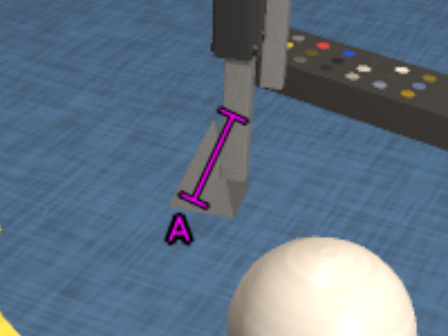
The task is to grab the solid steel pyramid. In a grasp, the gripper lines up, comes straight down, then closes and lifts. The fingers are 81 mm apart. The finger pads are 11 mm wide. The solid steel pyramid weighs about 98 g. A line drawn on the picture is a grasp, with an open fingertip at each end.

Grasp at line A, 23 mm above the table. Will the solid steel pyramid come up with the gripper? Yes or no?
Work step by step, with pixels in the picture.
Open fingertips: (193, 200) and (232, 115)
Way in: clear.
The fingers overlap it by 15 mm from their tips.
Width at the pads: 13 mm
Once gripped, the pads press on it about 20° from head-on.
Weight: about 98 g
Center of mass: (211, 177), 1 mm horizontally from the middle of where it's gripped
The pads can hold that.
Answer: Yes
